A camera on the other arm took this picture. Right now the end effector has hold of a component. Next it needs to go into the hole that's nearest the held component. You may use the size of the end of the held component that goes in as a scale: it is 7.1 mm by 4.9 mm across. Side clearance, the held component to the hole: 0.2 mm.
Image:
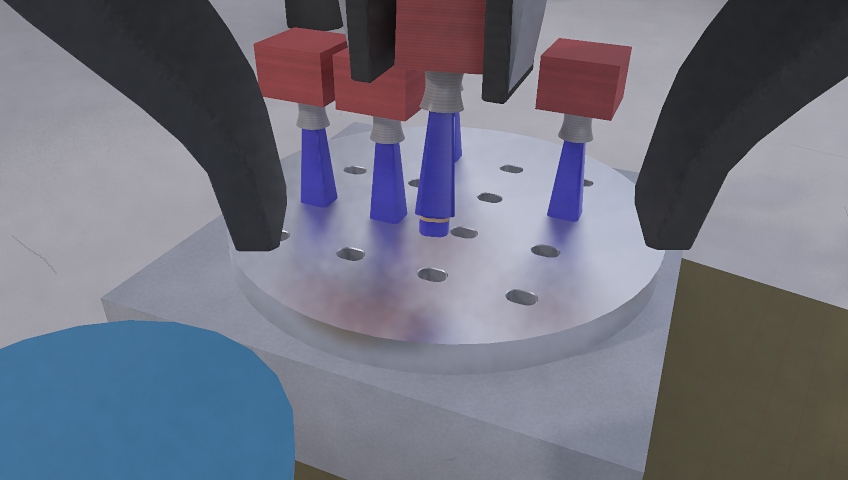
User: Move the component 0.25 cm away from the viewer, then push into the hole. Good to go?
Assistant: No. Swing the component's top 2° to the left and 6° toward the viewer, pivoting on its tip. Twist it 20° clockwise, as seen from its top. Then make that move, and slide it straight in.
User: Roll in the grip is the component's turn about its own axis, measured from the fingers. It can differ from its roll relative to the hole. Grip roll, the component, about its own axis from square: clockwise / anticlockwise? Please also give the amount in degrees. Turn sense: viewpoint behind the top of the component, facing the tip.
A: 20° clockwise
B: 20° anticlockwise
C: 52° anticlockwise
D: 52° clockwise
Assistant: B
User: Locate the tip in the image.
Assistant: (433, 232)
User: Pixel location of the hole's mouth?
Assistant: (432, 274)
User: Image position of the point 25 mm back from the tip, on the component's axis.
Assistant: (440, 128)
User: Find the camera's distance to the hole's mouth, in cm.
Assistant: 16.4 cm
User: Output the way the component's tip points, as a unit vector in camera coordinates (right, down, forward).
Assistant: [-0.06, 0.90, 0.43]
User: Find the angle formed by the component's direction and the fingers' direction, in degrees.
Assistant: 10°
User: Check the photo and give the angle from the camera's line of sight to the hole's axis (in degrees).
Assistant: 56°
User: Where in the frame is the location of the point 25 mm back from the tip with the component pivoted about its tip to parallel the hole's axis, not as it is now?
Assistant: (436, 132)
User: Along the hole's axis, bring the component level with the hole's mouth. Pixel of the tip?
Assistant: (432, 280)
